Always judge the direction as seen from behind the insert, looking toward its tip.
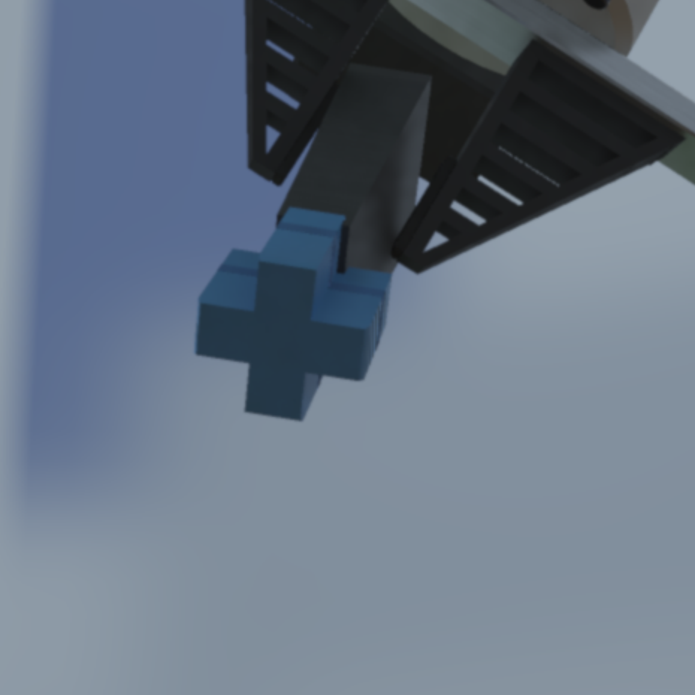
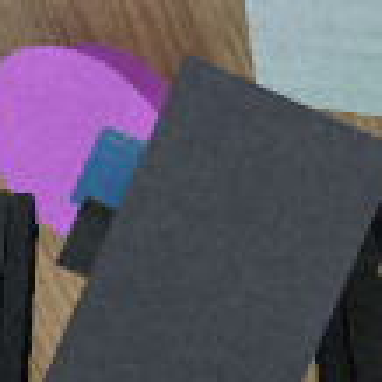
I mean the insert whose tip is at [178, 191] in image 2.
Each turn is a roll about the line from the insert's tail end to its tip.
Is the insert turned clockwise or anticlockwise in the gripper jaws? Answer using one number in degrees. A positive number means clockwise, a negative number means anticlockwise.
+25

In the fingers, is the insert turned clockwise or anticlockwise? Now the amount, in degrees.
Clockwise, 25 degrees
